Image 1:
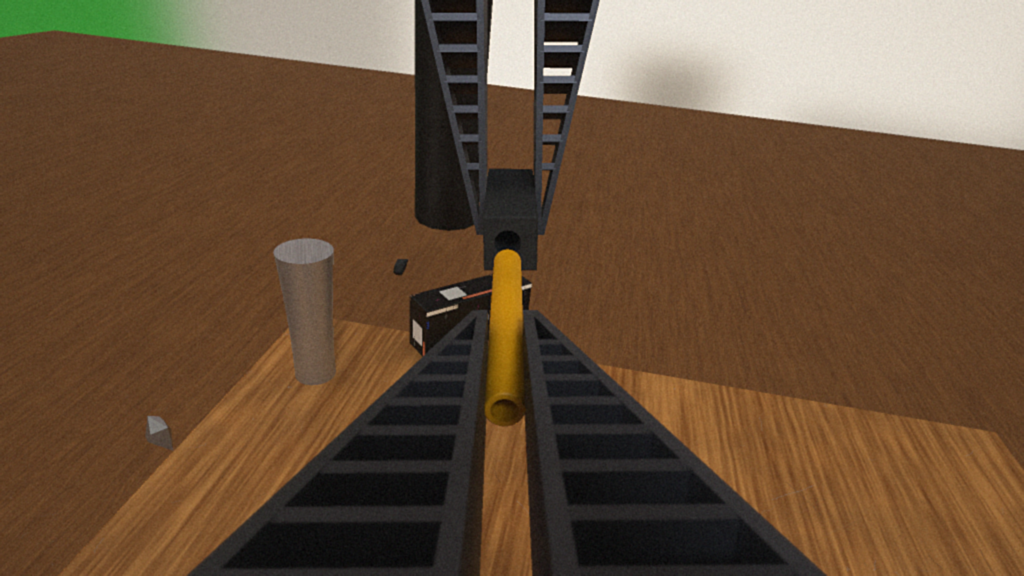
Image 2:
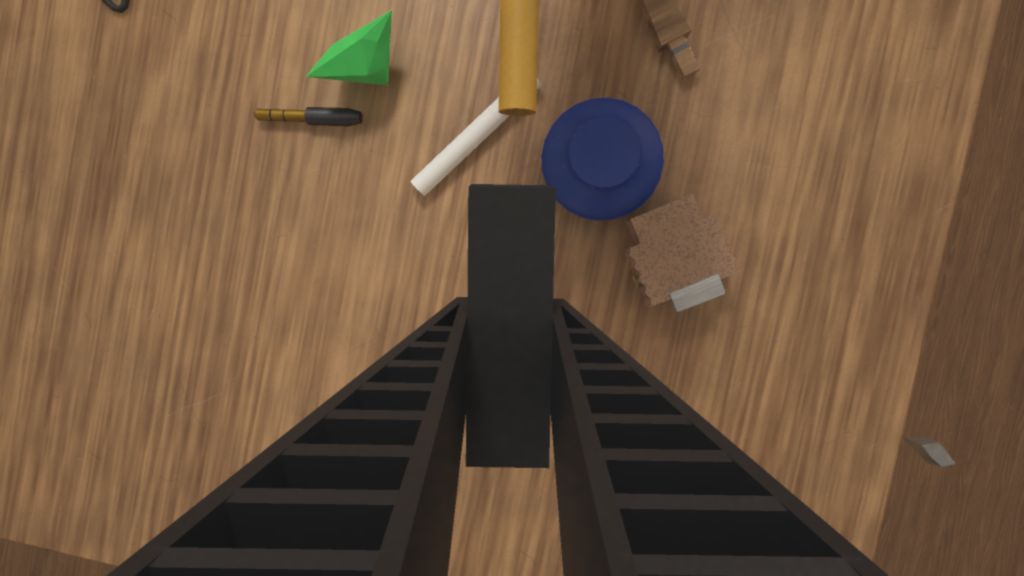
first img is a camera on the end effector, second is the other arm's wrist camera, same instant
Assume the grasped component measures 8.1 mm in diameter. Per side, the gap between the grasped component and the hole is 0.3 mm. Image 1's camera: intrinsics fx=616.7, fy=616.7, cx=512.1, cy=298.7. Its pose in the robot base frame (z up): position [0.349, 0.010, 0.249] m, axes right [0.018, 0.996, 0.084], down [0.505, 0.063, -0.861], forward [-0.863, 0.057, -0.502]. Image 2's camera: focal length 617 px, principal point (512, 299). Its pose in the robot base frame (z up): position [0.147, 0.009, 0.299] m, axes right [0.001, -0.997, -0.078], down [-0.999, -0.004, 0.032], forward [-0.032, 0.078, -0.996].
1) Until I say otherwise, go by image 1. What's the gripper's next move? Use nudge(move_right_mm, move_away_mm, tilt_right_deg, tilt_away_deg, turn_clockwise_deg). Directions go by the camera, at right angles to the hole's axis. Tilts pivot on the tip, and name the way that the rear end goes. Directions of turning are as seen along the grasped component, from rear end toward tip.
nudge(0.0, 0.1, 0, 0, 0)
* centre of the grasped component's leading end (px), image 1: (507, 262)
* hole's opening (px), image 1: (507, 242)
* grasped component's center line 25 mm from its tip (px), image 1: (506, 299)
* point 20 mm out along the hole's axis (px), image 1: (507, 267)
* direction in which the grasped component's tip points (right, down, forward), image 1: [0.00, -0.45, 0.89]
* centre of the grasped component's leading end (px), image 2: (517, 112)
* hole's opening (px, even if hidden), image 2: (516, 188)
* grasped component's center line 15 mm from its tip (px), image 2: (518, 39)
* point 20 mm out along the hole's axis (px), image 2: (517, 93)
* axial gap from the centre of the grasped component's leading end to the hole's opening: 16.0 mm
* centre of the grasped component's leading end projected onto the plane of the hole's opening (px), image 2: (516, 187)
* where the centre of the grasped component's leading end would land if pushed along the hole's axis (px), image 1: (507, 242)
